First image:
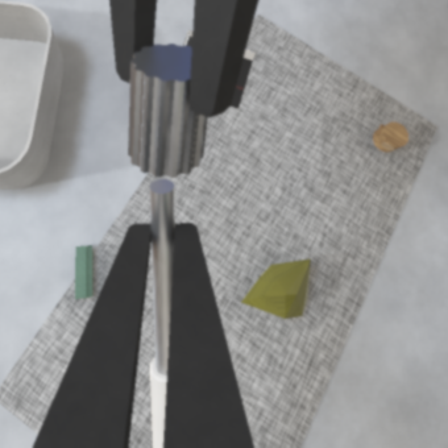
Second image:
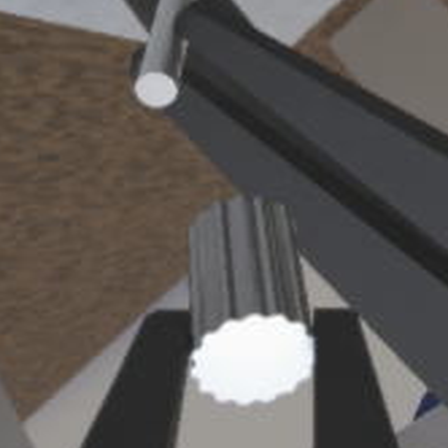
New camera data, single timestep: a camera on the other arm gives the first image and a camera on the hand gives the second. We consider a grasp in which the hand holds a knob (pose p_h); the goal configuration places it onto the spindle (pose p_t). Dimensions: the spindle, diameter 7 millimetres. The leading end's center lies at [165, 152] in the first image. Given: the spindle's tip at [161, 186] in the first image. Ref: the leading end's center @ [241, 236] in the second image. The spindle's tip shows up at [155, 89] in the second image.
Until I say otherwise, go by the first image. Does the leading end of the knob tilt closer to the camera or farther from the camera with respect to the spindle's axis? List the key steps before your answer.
Leading end at [165, 152]
20 mm back along its center line: [171, 75]
If it were straight, that would be at [164, 70]
The difference has a component of 4.4 px closer to the camera
At about 1.74 px/mm, that's 4.4 / 1.74 = 2.5 mm
Its tail end leans asin(2.5 / 20) = 7° that way, so its leading end points farther from the camera
=> Farther
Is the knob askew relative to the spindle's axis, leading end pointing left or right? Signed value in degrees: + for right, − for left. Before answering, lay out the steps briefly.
Leading end at [165, 152]
20 mm back along its center line: [171, 75]
If it were straight, that would be at [164, 70]
The difference has a component of 7.2 px right
At about 4.74 px/mm, that's 7.2 / 4.74 = 1.5 mm
Its tail end leans asin(1.5 / 20) = 4° that way, so its leading end points left
=> -4
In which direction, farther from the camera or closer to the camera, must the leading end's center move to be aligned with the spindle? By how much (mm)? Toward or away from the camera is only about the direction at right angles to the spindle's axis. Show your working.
The first image: leading end at [165, 152], spindle at [161, 186]
The second image: leading end at [241, 236], spindle at [155, 89]
Let g be the gap along the axis, d the offset away from the first image's camera, and s the offset to the right in the first image
s ≈ 1.2 mm
In the first image it looks 7.3 mm out along the axis: 0.82 g + 0.57 d = 7.3
In the second image it looks 18.4 mm across the axis (right is positive): -0.9 d + 0.43 s = 18.4
Solving: g = 22.7 mm, d = -19.9 mm
=> Farther, 19.9 mm
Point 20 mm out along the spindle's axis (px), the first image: [160, 121]
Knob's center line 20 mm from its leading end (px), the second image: [252, 340]
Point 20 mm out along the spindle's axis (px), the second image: [136, 165]
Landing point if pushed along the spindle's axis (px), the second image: [250, 146]
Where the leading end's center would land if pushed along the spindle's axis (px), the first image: [167, 234]
